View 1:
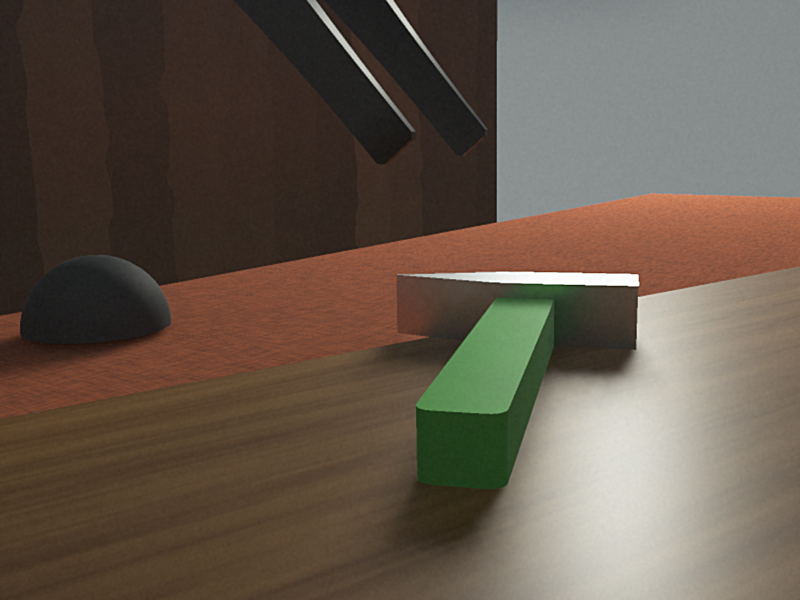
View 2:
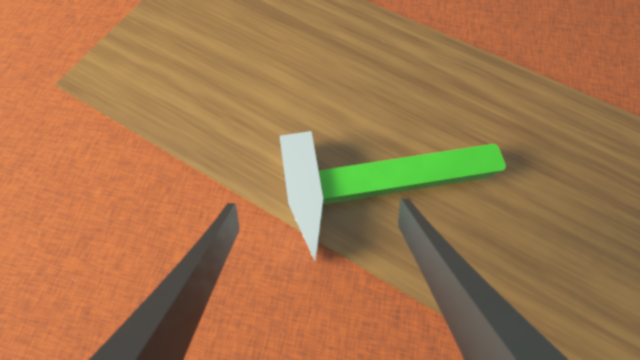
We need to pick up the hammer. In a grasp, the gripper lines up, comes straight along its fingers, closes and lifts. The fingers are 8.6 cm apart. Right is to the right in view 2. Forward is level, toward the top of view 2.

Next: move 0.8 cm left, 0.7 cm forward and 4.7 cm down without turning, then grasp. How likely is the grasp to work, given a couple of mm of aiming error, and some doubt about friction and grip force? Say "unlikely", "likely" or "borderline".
borderline
